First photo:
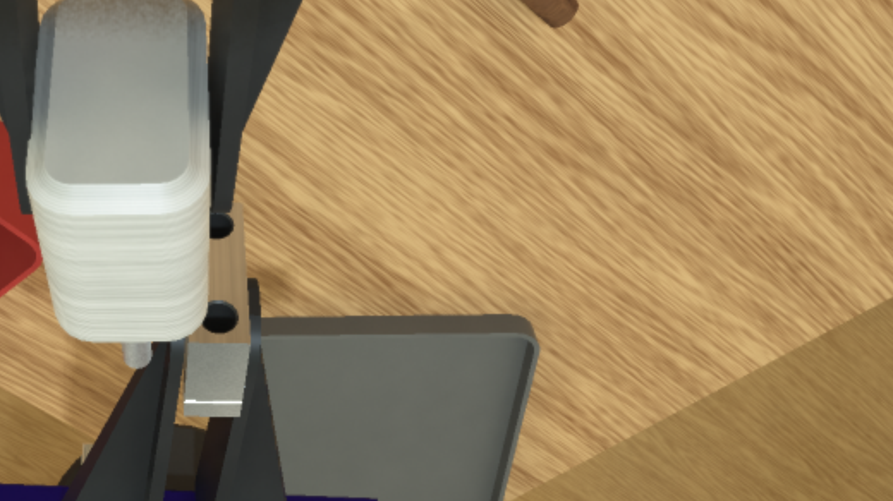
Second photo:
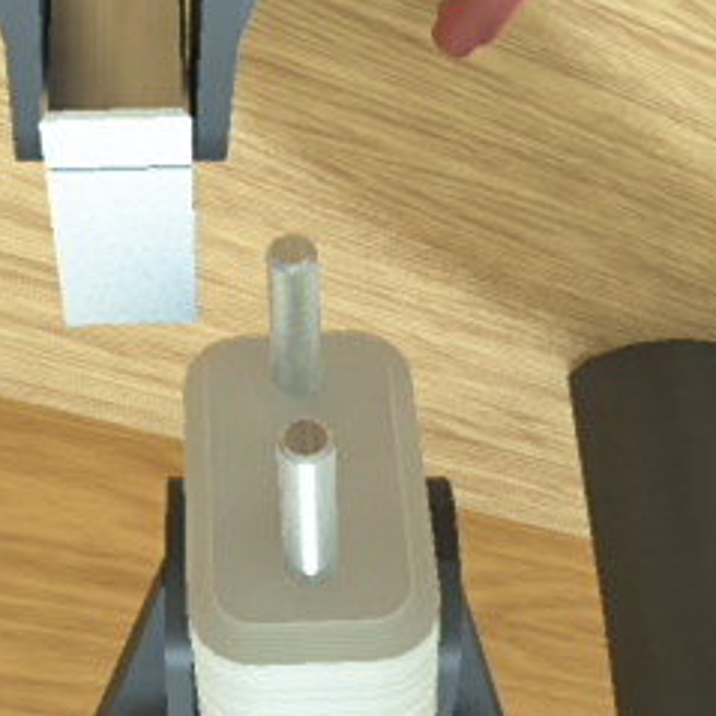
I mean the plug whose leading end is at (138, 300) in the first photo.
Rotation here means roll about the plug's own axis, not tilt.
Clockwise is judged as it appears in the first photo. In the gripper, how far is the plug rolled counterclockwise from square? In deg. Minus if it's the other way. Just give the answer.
-2

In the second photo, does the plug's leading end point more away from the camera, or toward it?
Toward

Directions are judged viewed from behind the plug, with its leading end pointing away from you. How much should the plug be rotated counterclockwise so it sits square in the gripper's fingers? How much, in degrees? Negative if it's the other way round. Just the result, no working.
+2
